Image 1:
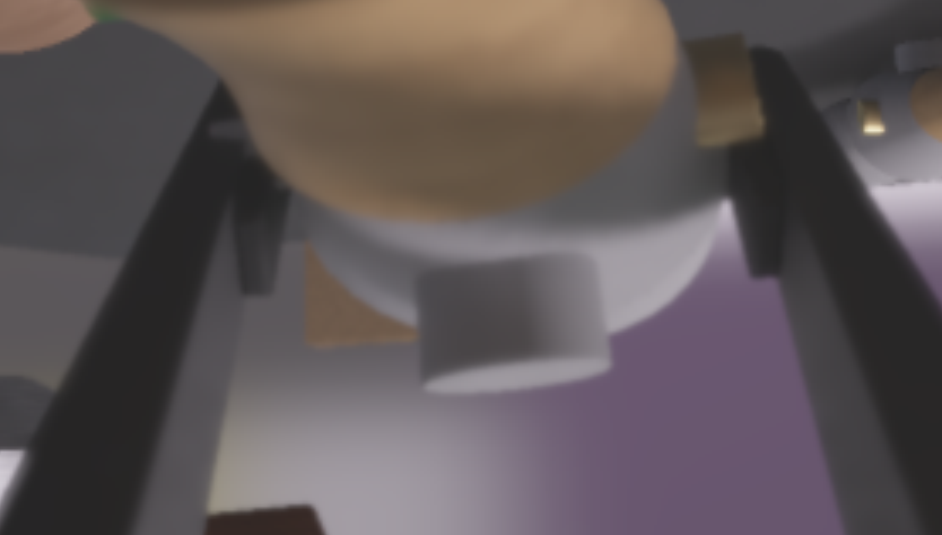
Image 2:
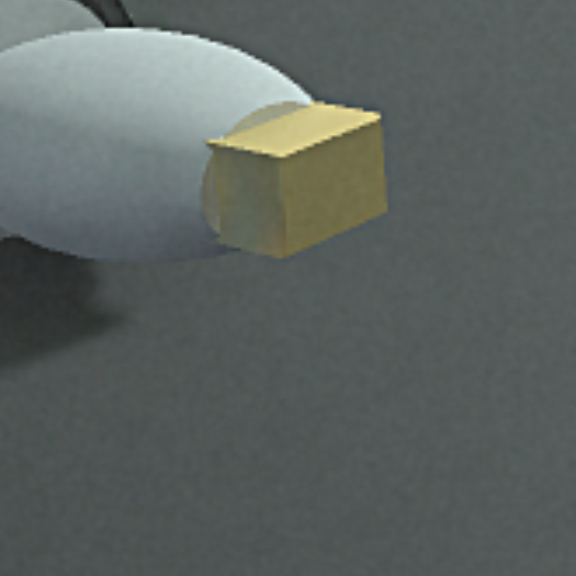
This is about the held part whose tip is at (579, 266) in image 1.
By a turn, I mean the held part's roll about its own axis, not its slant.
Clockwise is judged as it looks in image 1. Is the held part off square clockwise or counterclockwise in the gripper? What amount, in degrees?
4° counterclockwise
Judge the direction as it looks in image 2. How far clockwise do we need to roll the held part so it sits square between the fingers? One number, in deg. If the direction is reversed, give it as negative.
-4
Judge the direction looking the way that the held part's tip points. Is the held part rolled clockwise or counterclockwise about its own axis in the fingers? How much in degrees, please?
4° counterclockwise
